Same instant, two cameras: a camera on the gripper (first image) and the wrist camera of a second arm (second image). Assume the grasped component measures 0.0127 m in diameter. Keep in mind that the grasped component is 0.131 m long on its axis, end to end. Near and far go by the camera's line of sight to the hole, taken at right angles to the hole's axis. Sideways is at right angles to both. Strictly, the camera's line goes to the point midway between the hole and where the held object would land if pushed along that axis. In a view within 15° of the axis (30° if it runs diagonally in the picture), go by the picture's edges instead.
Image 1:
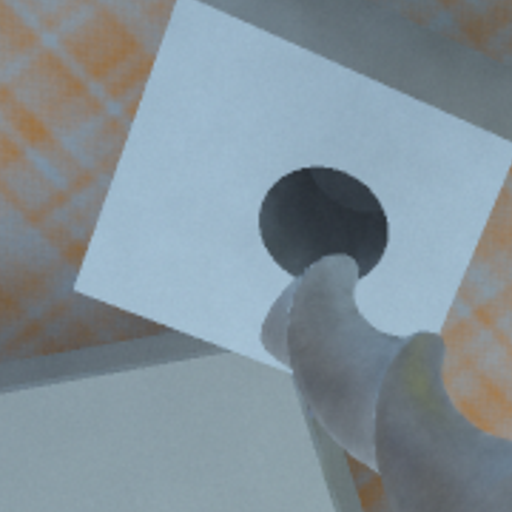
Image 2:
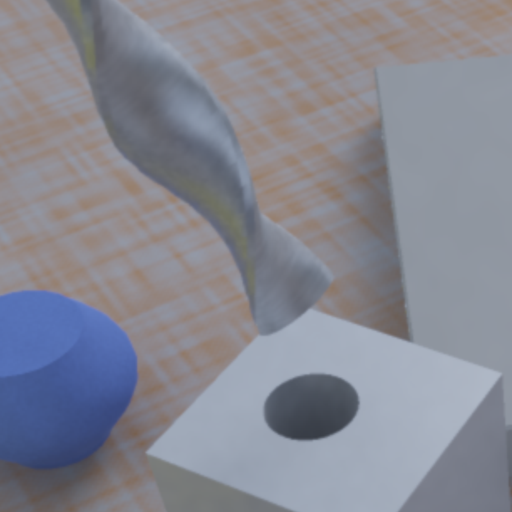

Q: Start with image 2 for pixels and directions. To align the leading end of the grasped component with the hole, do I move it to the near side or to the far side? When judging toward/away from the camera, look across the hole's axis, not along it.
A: Near side
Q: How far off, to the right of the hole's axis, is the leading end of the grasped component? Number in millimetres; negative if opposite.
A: 1
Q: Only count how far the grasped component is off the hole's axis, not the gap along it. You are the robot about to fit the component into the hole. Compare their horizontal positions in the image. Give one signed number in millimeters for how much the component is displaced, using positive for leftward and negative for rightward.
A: -1 mm
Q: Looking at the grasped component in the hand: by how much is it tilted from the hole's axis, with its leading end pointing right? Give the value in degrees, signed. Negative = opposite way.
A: 20
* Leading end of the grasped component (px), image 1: [309, 304]
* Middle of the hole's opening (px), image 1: [324, 227]
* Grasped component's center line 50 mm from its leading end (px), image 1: [447, 451]
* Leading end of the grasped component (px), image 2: [296, 303]
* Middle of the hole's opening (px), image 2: [311, 406]
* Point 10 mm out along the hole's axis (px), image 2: [299, 351]
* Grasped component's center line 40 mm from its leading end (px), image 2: [111, 45]
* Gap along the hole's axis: 15 mm
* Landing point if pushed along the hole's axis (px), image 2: [313, 385]
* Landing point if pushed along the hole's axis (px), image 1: [331, 264]
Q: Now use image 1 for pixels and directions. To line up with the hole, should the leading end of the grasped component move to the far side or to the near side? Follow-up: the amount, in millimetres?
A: Near side, 3 mm
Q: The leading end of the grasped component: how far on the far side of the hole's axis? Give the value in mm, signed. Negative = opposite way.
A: 3
